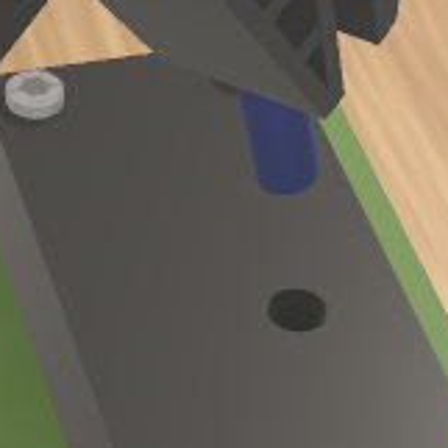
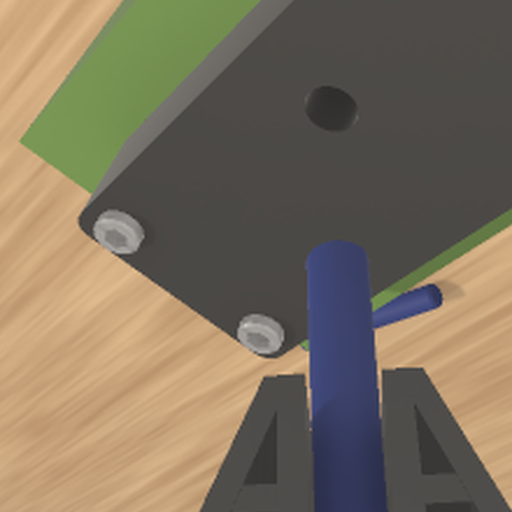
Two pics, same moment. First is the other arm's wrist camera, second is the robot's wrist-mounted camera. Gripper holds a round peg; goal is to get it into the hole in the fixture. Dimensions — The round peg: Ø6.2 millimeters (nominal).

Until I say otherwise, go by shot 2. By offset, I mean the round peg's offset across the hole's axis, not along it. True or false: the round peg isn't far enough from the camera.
True
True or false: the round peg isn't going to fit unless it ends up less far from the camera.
False
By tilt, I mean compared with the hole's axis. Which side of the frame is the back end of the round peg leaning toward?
Right
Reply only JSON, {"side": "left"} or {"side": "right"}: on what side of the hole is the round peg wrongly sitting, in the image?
{"side": "right"}
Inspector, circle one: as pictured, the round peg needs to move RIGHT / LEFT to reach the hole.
Left
